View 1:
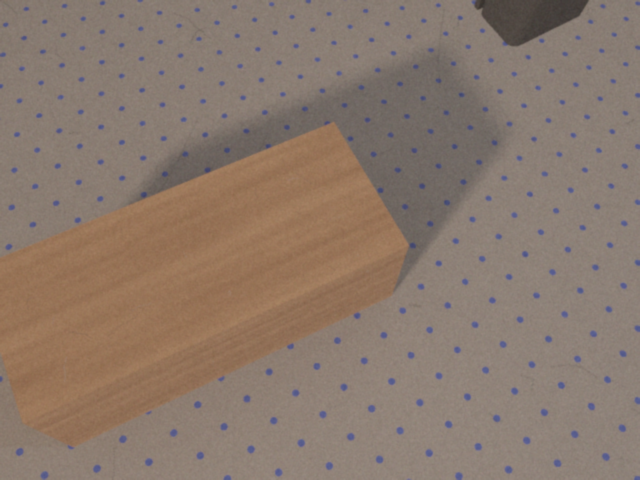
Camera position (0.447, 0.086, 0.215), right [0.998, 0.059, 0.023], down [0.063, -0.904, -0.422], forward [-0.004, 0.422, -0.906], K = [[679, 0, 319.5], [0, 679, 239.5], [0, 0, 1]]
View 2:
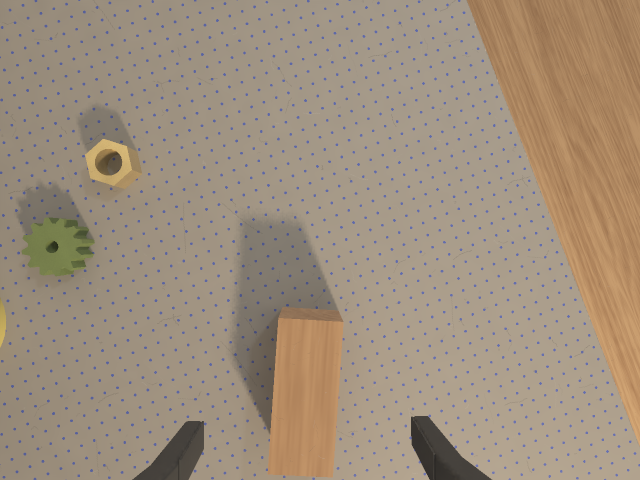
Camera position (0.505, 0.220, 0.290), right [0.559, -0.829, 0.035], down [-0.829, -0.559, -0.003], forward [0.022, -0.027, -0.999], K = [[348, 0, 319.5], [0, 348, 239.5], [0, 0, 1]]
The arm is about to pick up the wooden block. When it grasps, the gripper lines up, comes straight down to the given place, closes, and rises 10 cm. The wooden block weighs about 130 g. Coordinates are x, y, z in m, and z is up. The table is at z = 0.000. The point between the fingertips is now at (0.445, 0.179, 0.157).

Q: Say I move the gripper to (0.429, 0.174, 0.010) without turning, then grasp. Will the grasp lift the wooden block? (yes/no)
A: yes

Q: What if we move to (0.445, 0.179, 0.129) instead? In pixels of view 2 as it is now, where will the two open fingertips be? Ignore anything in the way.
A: (221, 401) and (393, 398)

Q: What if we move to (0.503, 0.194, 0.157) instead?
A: (257, 283) and (462, 282)

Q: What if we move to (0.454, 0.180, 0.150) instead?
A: (221, 406) and (418, 401)

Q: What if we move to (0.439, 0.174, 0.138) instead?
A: (218, 427) and (400, 423)

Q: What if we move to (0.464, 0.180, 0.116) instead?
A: (249, 355) and (407, 353)
